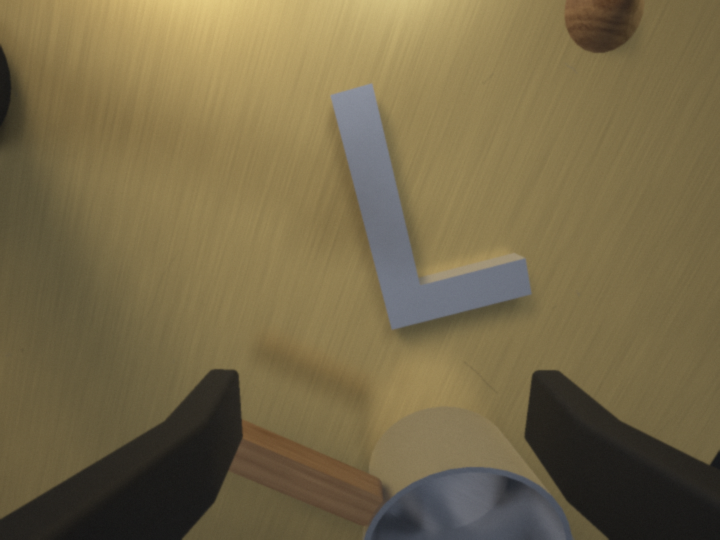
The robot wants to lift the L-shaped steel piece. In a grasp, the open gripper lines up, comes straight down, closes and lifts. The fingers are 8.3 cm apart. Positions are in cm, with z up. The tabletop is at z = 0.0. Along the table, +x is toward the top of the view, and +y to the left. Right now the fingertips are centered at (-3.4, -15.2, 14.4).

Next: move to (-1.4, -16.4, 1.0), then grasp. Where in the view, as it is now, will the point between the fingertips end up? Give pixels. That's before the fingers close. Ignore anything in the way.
(386, 253)

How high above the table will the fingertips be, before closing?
1.0 cm

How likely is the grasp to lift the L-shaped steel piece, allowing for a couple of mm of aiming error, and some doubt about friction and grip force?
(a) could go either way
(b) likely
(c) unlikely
a
